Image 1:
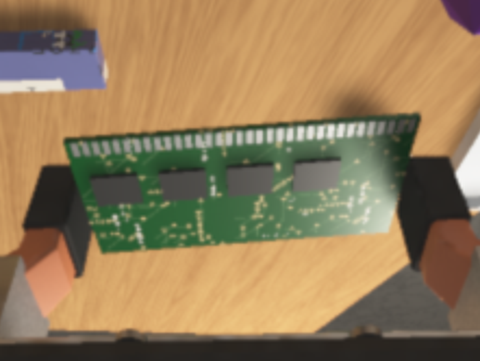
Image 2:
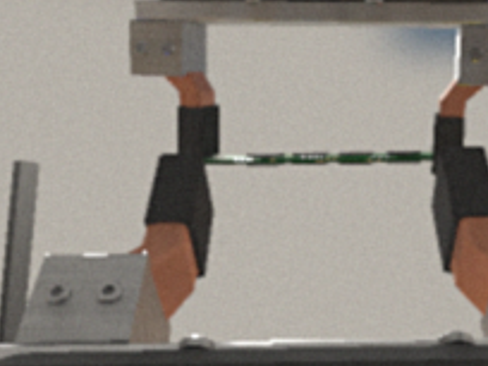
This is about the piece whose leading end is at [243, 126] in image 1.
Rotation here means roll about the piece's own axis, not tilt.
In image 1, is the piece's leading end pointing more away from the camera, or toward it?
Toward
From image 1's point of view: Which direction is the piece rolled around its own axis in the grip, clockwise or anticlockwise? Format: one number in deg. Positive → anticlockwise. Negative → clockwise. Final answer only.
4.0
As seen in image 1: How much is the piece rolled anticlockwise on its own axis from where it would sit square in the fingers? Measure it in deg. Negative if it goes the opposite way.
4.0
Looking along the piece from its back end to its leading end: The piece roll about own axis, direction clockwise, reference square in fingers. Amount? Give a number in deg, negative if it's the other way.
4.0
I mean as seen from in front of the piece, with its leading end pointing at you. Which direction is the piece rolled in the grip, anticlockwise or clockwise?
Anticlockwise
